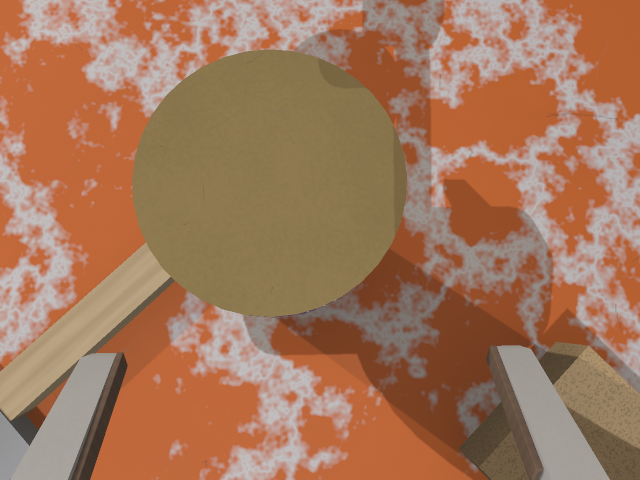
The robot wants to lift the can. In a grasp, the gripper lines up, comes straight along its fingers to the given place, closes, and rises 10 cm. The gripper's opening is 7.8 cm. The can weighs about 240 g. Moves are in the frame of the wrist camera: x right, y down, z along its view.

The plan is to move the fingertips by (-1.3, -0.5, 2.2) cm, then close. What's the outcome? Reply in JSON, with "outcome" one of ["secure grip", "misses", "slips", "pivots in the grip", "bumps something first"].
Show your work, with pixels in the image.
Open fingertips: (106, 317) and (410, 312)
Their height above the table: 9.6 cm
Way in: clear.
The fingers overlap it by 0.3 cm from their tips.
They meet a corner or a slope.
That's too steep for friction to hold.
Answer: {"outcome": "slips"}
